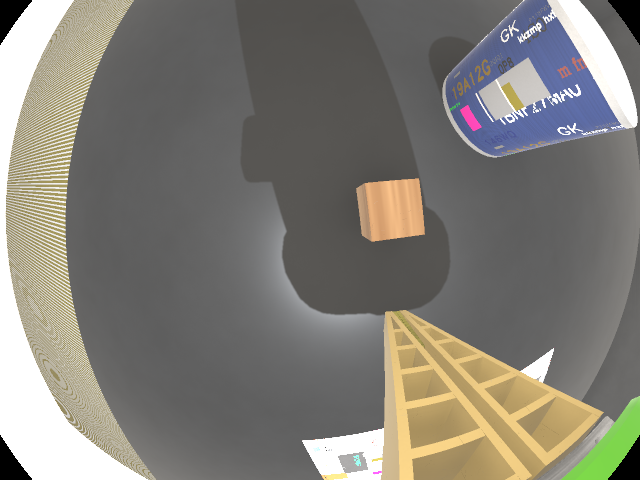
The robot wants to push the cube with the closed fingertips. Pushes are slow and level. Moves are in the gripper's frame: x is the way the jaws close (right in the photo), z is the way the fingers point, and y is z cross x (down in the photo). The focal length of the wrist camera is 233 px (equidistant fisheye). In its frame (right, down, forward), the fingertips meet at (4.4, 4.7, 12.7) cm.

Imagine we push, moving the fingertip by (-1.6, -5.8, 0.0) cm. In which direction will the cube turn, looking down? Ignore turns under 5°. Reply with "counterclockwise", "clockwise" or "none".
clockwise

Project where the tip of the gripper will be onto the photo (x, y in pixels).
(372, 221)

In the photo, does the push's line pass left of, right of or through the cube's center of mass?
Left of it
